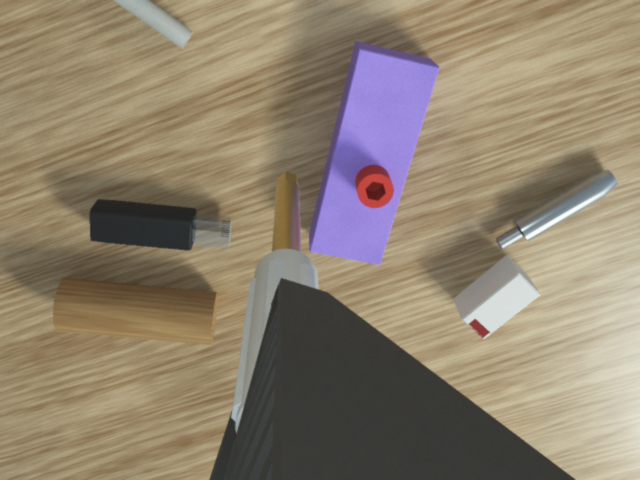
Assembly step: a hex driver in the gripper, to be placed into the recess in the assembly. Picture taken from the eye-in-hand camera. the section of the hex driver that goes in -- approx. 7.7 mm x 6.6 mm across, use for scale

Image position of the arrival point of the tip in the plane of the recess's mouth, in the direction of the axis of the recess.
[288, 170]
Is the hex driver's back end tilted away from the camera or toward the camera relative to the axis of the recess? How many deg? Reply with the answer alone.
Toward, 3°
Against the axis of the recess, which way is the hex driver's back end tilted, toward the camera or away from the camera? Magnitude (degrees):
Toward, 3°
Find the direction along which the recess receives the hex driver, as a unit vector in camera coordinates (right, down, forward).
[-0.03, -0.43, 0.90]
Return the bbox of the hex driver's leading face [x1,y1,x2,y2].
[279, 172, 296, 190]
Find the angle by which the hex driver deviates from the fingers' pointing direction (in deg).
0°
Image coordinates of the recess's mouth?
[375, 191]
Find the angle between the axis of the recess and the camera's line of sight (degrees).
22°
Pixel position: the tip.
[287, 181]
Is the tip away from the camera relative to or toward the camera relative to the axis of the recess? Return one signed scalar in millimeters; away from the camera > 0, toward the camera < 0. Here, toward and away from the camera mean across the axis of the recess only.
-13
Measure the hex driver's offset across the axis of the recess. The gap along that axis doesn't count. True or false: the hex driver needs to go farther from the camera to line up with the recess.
True
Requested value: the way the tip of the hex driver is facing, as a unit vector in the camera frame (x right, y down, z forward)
[-0.04, -0.38, 0.92]
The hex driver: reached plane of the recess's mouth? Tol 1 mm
No
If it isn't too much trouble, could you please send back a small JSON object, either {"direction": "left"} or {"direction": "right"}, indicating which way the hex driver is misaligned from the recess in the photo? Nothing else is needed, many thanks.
{"direction": "left"}
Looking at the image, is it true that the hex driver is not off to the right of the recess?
Yes
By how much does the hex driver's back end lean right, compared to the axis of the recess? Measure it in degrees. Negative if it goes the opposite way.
1
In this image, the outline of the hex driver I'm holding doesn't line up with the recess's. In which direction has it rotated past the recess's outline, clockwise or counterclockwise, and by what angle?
Clockwise, 7°.
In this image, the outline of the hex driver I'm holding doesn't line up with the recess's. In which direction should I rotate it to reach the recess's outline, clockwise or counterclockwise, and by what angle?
Counterclockwise, 7°.
